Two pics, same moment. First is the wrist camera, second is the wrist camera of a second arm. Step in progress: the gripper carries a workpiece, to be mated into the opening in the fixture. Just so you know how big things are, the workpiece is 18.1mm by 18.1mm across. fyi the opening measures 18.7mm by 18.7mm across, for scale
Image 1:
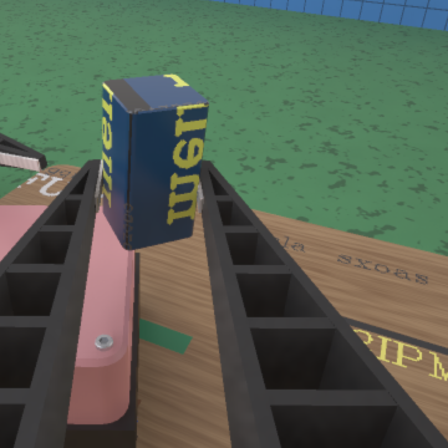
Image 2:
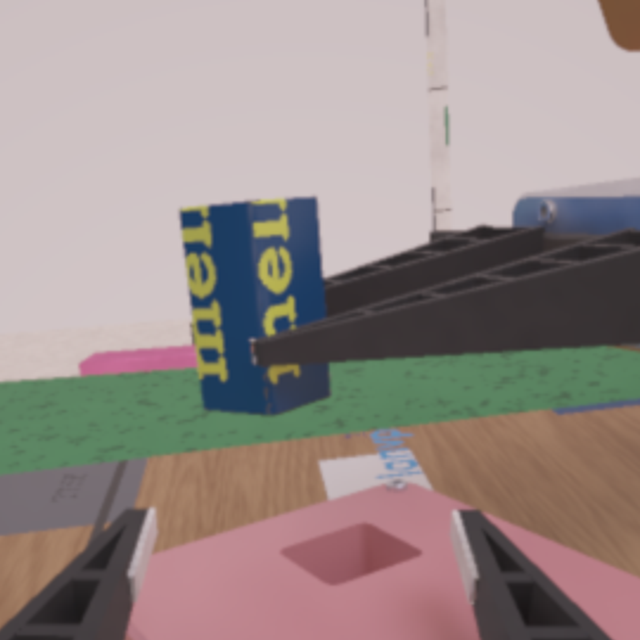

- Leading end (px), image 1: [146, 223]
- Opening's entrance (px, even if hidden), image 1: [41, 279]
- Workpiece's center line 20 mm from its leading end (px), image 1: [150, 152]
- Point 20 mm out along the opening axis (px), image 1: [33, 218]
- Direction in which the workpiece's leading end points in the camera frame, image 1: [-0.05, 0.83, 0.56]
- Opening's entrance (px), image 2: [349, 551]
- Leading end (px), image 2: [267, 403]
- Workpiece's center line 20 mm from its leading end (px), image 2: [256, 290]
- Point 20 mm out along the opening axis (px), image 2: [339, 438]
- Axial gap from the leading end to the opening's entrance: 20 mm
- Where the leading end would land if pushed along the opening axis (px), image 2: [280, 503]
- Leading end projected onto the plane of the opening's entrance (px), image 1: [146, 285]
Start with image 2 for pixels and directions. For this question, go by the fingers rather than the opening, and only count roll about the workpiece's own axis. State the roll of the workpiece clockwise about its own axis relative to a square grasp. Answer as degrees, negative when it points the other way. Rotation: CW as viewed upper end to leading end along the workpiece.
-23
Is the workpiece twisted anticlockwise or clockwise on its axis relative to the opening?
Anticlockwise
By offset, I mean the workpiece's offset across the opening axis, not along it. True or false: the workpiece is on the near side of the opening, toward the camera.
False
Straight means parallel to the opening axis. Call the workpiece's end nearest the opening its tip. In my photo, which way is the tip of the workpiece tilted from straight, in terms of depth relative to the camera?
Toward the camera
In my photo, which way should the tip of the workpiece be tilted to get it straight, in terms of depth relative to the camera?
Away from the camera
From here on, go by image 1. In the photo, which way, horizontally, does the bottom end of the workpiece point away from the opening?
Left
